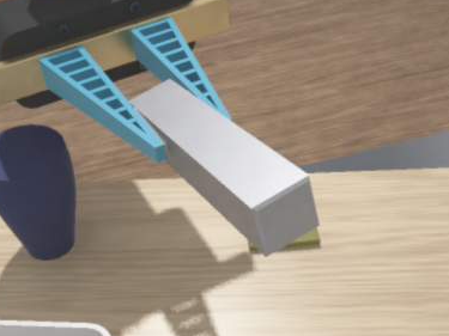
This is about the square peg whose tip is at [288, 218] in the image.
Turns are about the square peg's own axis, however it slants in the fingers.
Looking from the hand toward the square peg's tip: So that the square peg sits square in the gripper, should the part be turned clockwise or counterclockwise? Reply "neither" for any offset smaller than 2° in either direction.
counterclockwise

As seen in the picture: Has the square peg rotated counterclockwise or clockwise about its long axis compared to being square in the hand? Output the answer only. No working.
counterclockwise

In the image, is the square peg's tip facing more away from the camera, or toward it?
toward

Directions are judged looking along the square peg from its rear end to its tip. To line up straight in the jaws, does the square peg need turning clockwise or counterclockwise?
counterclockwise

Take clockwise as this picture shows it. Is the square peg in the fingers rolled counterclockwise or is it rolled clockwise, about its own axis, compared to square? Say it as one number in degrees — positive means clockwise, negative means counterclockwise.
-9.6
